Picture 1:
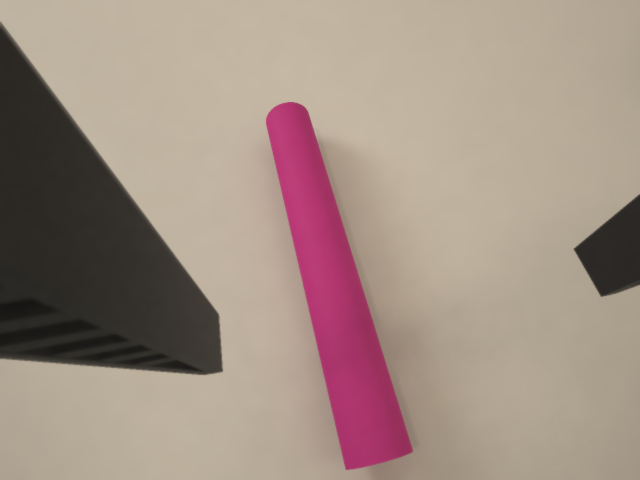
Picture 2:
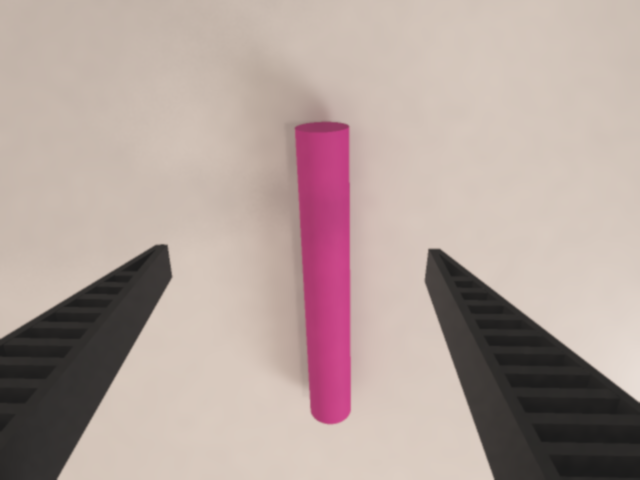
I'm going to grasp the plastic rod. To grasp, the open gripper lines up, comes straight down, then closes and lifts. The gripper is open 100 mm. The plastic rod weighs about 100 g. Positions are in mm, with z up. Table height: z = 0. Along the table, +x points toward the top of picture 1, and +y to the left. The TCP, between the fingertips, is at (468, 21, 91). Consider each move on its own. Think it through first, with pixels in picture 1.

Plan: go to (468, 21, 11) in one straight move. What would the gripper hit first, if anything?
Path of the gripper's tip: (411, 305) to (373, 360)
Height above the table: 91 mm to 11 mm
Nothing is in the way.
Answer: Nothing

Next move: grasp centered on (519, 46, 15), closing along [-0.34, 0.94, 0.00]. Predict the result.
Open fingertips: (221, 287) and (407, 226)
Their height above the table: 15 mm
Way in: clear.
The fingers overlap it by 12 mm from their tips.
Width at the pads: 28 mm
Once gripped, the pads press on it about 5° from head-on.
Weight: about 100 g
Center of mass: (323, 251), 2 mm horizontally from the middle of where it's gripped
The pads can hold that.
Answer: It's held firmly, and lifts cleanly.

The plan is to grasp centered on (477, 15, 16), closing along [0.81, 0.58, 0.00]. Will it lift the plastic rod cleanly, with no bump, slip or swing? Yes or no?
Open fingertips: (323, 257) and (470, 440)
Their height above the table: 16 mm
Way in: a finger hits the plastic rod at (325, 246).
Answer: No

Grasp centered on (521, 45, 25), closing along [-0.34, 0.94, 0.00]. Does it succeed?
Open fingertips: (220, 274) and (414, 212)
Their height above the table: 25 mm
Way in: clear.
The fingers overlap it by 3 mm from their tips.
They meet a corner or a slope.
That's too steep for friction to hold.
Answer: No

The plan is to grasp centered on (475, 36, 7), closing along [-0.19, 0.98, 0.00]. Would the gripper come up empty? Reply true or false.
Open fingertips: (233, 367) and (440, 325)
Their height above the table: 7 mm
Way in: clear.
The fingers overlap it by 21 mm from their tips.
Width at the pads: 27 mm
Once gripped, the pads press on it head-on.
Weight: about 100 g
Center of mass: (323, 251), 47 mm horizontally from the middle of where it's gripped
The pads can hold that.
Answer: false
